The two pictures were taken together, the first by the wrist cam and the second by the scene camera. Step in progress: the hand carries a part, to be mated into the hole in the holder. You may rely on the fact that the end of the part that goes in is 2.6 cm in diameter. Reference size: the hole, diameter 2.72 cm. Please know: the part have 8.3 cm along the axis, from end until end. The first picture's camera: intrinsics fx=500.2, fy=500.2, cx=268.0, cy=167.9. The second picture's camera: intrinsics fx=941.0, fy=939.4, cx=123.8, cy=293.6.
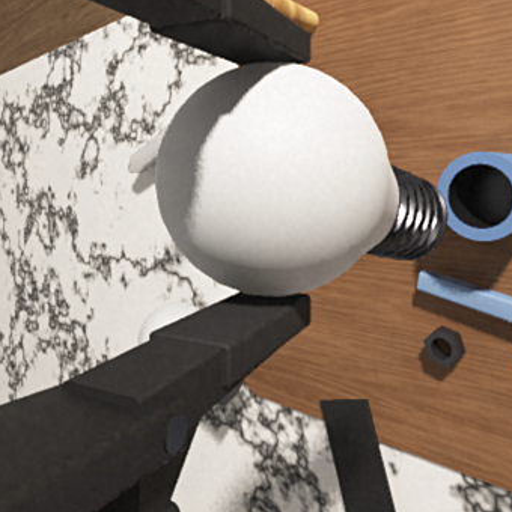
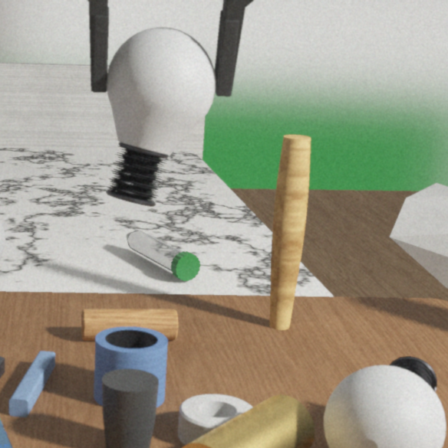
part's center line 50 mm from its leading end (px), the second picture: [157, 98]

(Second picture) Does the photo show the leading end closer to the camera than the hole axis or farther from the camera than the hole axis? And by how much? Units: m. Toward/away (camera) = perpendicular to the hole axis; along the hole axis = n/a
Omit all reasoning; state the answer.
closer, 0.004 m

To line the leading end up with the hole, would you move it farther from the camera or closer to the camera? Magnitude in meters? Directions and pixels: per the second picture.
farther, 0.004 m
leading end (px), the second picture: [130, 200]

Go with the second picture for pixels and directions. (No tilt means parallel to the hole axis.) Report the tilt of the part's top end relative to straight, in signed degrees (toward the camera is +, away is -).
-8°

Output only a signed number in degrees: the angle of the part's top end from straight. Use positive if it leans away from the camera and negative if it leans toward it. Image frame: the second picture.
8
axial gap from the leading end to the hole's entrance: 0.074 m
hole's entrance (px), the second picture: [131, 339]
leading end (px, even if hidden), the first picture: [410, 218]
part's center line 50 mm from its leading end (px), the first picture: [294, 184]
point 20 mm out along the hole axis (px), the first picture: [462, 198]
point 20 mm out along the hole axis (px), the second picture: [132, 302]

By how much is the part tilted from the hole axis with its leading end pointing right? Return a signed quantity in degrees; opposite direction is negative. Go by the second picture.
-13

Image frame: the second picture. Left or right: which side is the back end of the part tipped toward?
Right
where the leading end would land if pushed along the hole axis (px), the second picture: [124, 341]
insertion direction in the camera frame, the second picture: [-0.03, 0.95, 0.32]
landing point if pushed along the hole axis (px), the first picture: [489, 205]
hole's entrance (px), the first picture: [479, 196]
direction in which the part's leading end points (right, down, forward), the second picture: [-0.25, 0.95, 0.18]

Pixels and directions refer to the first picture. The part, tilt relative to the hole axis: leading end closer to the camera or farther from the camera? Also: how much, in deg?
closer, 5°

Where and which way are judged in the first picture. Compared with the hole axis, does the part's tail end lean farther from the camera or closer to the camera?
farther
